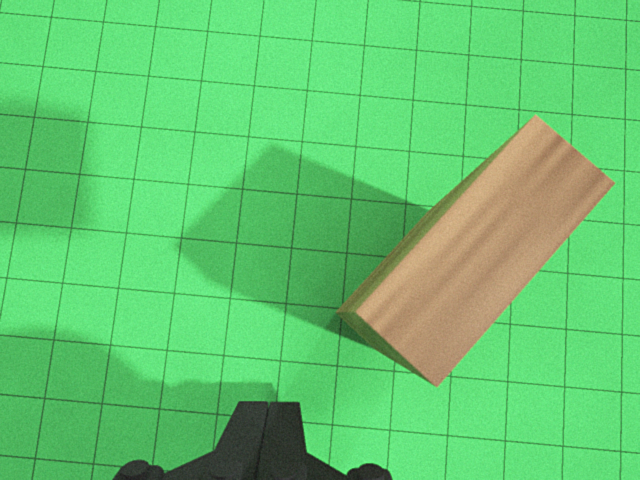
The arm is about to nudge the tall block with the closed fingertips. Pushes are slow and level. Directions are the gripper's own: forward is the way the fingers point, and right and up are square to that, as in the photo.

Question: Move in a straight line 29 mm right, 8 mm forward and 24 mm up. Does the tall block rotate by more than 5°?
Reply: Yes

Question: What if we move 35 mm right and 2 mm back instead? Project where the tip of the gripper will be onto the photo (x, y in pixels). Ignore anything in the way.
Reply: (424, 438)
